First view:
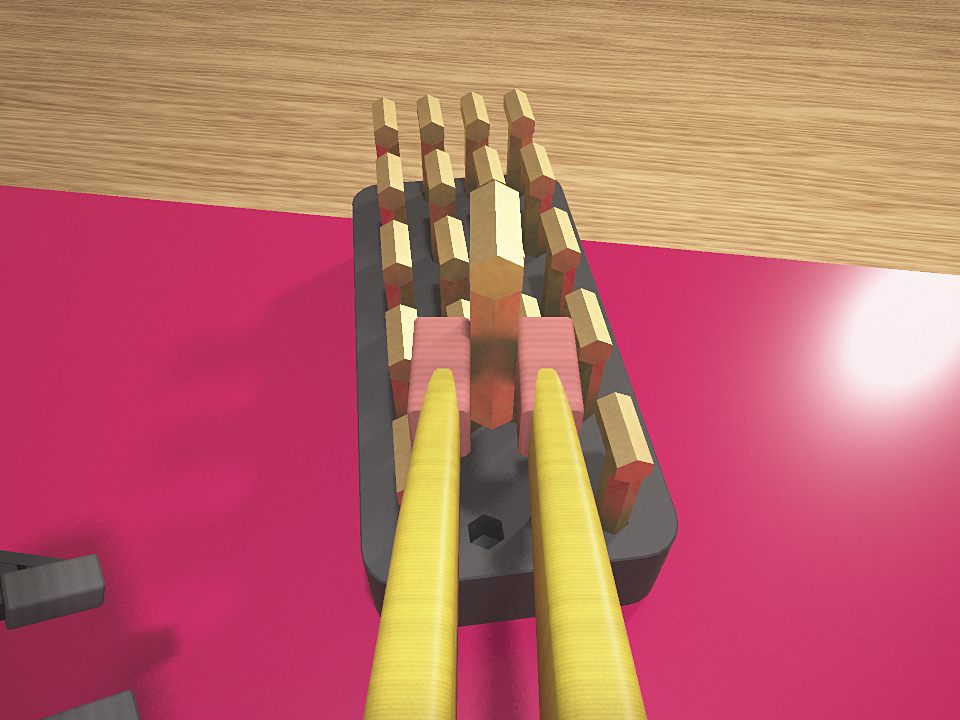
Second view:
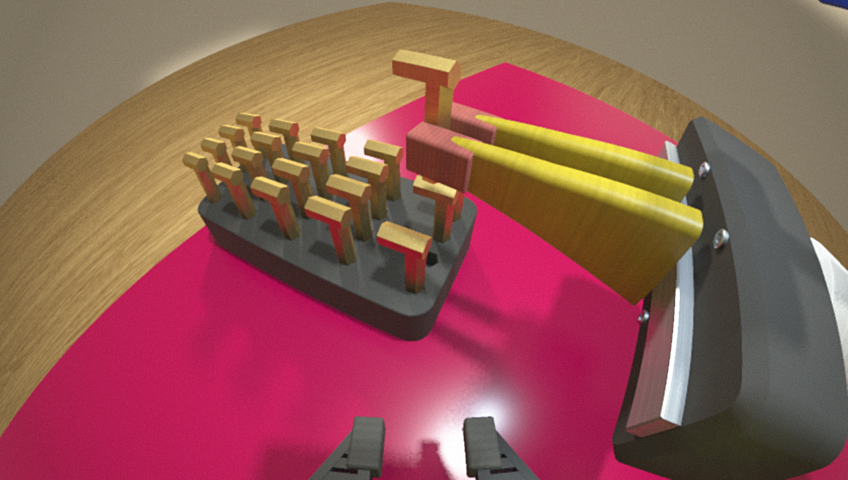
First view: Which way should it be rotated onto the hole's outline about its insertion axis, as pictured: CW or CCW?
CCW

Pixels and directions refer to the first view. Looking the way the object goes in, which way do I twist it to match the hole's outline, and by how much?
Counterclockwise, 7°

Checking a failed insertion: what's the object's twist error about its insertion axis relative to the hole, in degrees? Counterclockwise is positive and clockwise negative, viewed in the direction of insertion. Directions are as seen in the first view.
-7°

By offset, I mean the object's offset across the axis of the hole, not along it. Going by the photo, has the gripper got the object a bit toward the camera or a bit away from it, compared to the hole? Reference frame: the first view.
A bit away from the camera, 1.1 mm.
